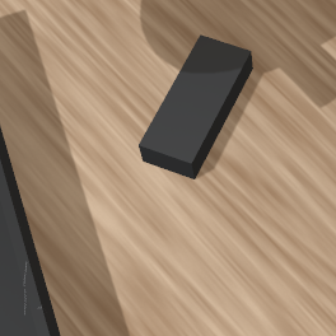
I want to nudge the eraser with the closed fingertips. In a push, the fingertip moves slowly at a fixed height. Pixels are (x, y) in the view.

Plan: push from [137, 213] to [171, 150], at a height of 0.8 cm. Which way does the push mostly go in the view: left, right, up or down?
up

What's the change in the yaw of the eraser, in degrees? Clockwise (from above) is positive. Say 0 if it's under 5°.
0
